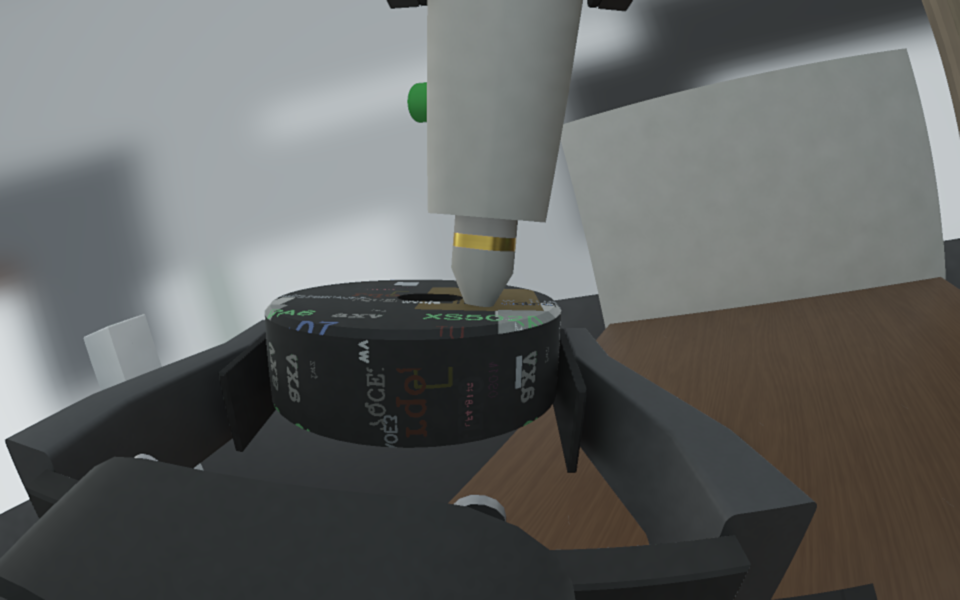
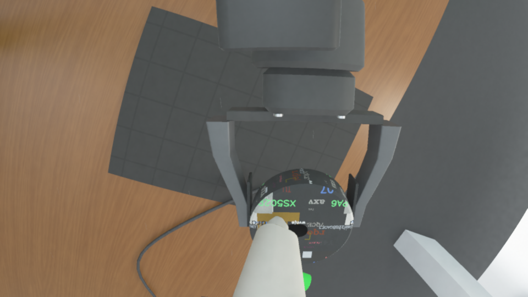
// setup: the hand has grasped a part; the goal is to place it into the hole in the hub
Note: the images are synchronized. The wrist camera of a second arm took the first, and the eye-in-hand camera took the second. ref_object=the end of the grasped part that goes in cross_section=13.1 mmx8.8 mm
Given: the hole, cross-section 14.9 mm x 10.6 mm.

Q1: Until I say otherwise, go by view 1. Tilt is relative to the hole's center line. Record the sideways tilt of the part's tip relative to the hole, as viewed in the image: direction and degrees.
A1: Left, 4°

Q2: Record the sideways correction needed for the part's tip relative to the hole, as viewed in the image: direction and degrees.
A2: Right, 4°

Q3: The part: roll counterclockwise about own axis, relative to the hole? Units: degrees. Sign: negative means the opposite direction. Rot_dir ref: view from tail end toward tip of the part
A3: -25

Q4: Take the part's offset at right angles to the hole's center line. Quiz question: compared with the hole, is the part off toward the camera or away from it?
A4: Toward it

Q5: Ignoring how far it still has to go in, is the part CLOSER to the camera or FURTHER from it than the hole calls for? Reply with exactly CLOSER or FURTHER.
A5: CLOSER
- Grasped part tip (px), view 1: (479, 304)
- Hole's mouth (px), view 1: (430, 297)
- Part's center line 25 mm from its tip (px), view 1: (489, 181)
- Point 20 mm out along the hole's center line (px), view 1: (430, 207)
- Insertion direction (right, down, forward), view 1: [-0.02, 0.99, 0.17]
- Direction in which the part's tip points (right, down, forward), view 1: [-0.08, 0.98, 0.17]
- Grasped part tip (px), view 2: (278, 219)
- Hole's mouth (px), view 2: (295, 230)
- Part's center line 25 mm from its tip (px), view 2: (275, 247)
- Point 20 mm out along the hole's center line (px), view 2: (297, 252)
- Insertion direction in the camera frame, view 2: [0.04, -0.38, 0.92]
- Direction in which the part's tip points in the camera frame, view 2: [0.10, -0.38, 0.92]
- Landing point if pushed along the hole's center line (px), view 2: (278, 219)
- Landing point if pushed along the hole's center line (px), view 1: (479, 305)

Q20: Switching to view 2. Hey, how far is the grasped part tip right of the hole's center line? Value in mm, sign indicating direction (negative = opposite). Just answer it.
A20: -10.4

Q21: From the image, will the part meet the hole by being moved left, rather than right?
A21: No

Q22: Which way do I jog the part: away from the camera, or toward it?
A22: away

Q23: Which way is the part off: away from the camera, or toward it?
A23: toward
